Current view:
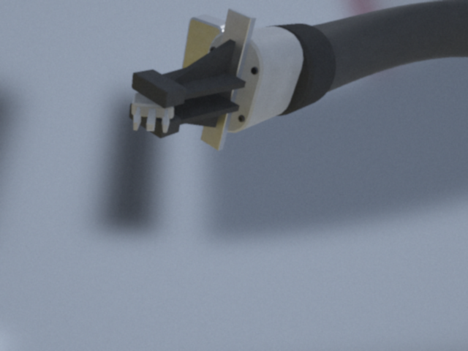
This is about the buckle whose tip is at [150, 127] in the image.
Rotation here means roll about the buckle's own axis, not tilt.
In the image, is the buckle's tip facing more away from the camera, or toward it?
toward
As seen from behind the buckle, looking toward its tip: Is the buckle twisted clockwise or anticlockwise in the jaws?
clockwise
